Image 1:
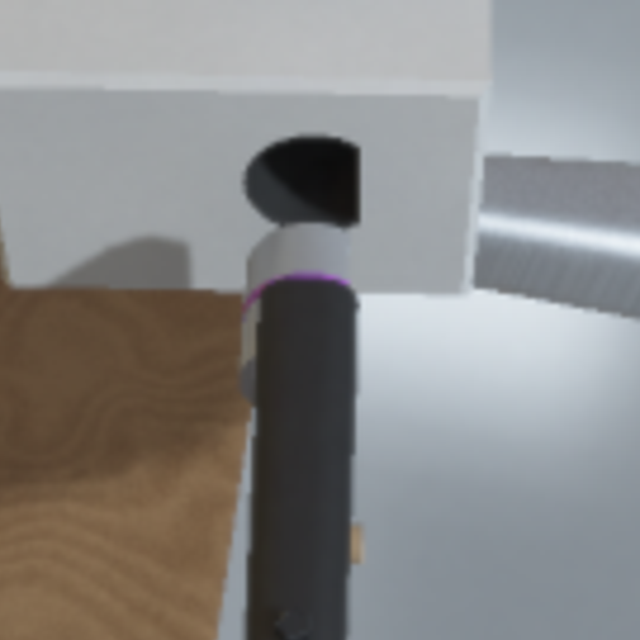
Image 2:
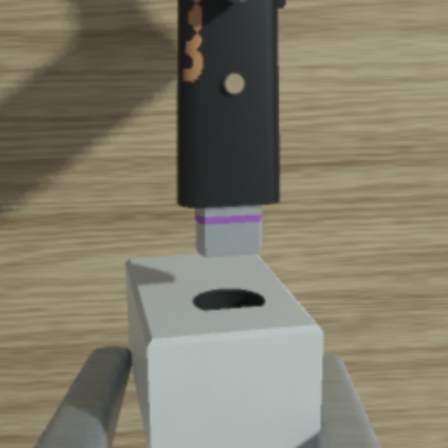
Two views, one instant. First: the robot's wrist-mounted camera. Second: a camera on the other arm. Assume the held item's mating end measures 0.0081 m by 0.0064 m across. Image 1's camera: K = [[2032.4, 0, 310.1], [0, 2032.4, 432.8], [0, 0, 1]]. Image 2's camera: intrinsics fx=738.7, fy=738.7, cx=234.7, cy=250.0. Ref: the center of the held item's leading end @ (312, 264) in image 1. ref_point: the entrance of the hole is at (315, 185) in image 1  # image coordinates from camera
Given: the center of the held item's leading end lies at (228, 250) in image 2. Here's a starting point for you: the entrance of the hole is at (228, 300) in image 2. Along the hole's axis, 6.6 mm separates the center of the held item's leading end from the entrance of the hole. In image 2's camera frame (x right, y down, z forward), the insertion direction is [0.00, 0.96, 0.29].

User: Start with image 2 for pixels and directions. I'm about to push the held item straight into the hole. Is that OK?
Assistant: Yes. It's lined up and straight, so guide it straight in.
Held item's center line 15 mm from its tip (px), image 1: (304, 463)
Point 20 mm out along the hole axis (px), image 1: (304, 441)
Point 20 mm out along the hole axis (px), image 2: (228, 142)
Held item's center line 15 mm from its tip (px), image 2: (228, 128)
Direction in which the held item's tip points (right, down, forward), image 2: [0.00, 0.96, 0.29]
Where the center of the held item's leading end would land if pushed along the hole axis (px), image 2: (228, 300)
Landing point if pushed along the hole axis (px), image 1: (315, 185)
